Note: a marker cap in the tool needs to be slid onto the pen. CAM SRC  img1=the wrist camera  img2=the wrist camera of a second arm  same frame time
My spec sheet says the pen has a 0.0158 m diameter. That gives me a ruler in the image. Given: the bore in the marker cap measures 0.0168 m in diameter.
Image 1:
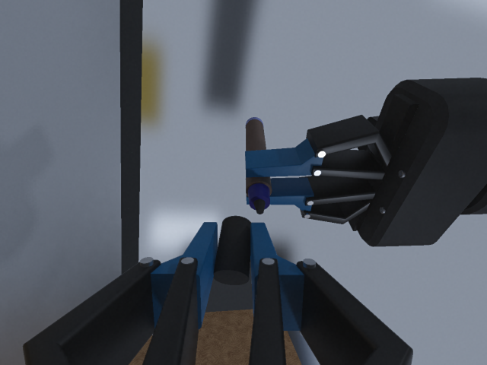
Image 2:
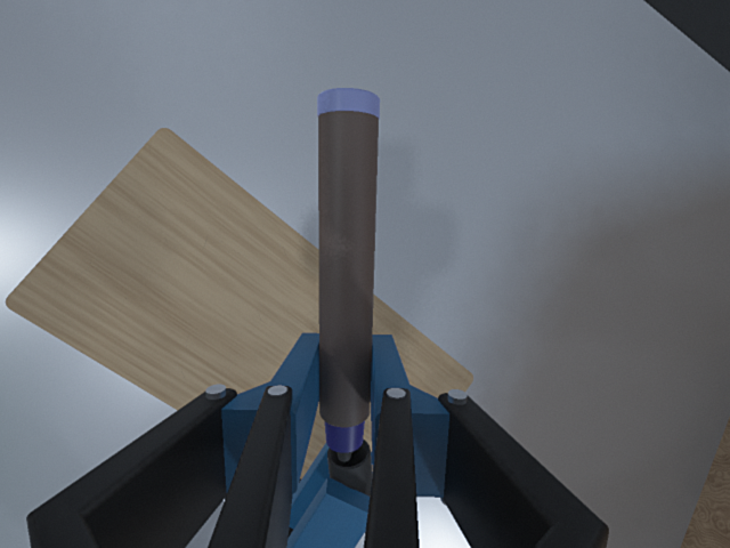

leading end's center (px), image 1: (237, 224)
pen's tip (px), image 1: (260, 211)
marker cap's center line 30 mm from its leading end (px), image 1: (231, 271)
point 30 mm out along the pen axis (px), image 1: (262, 252)
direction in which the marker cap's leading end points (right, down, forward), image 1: [0.08, -0.70, 0.71]
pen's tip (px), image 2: (344, 457)
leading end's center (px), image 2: (348, 451)
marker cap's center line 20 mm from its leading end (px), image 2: (352, 486)
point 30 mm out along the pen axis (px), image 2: (343, 520)
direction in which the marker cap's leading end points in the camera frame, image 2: [-0.07, -0.96, -0.28]
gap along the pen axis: 9.5 mm
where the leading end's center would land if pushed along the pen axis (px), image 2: (349, 431)
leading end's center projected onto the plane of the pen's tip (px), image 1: (237, 213)
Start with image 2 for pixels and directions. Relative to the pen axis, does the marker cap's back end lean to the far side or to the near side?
far side
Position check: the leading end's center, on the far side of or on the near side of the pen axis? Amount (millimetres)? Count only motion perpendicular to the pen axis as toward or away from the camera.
far side, 14.6 mm
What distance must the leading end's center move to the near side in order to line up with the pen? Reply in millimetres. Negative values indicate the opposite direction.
14.6
